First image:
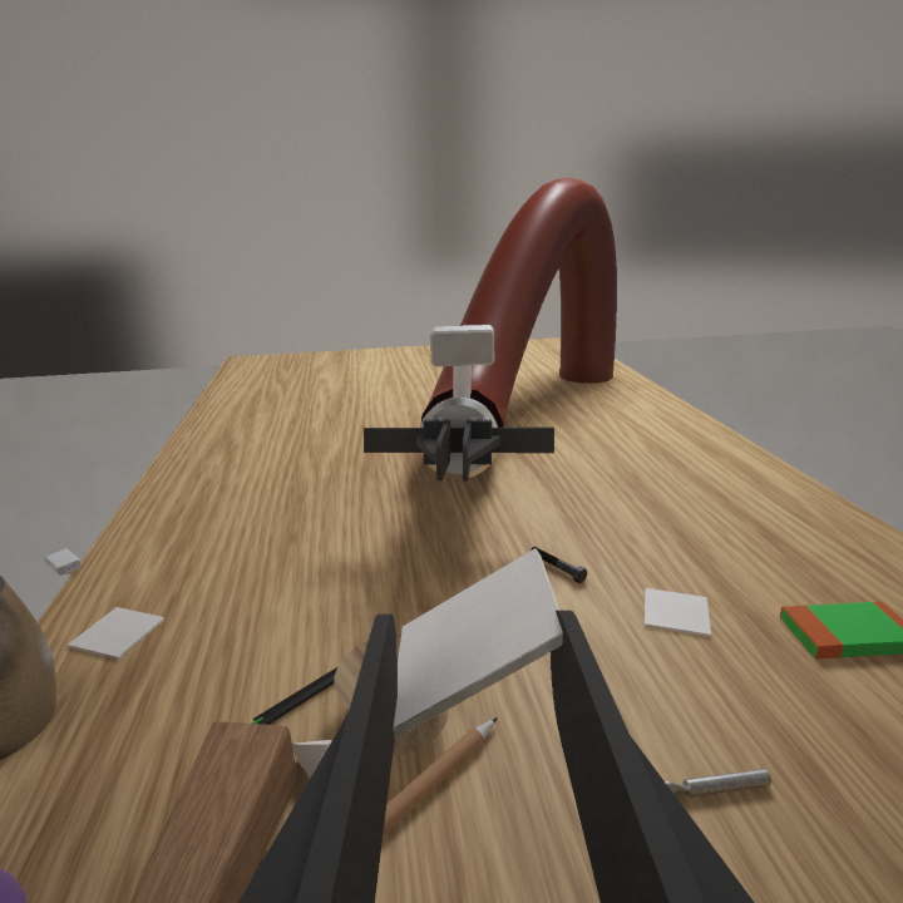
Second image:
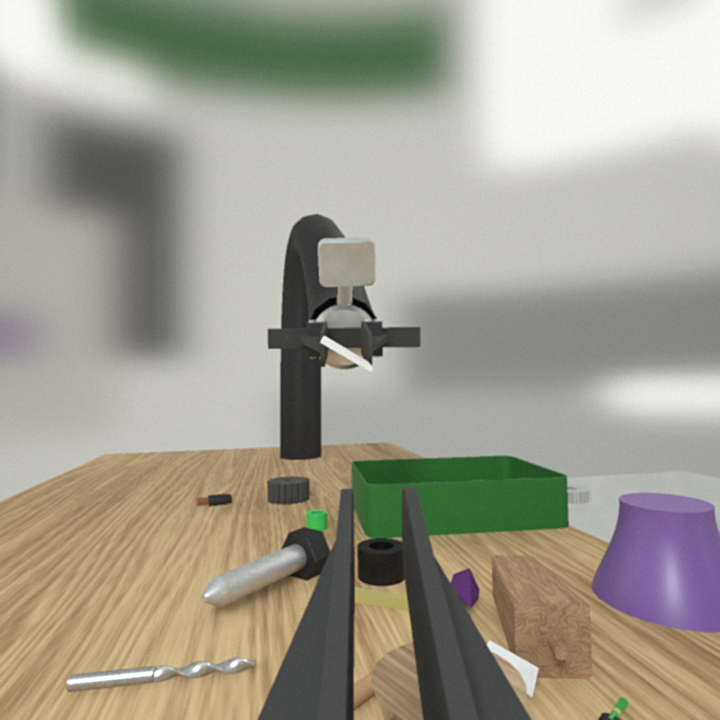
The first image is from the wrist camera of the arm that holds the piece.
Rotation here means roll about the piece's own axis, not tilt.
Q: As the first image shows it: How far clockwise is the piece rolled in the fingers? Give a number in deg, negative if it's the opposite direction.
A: -31

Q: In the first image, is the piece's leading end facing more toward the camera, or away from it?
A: away

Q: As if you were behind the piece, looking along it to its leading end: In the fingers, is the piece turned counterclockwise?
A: yes

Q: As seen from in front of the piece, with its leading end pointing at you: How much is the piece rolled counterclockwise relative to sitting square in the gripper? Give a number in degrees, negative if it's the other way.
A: -31

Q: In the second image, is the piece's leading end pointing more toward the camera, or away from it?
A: toward

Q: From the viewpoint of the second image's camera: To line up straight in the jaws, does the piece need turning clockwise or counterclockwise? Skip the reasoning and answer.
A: counterclockwise
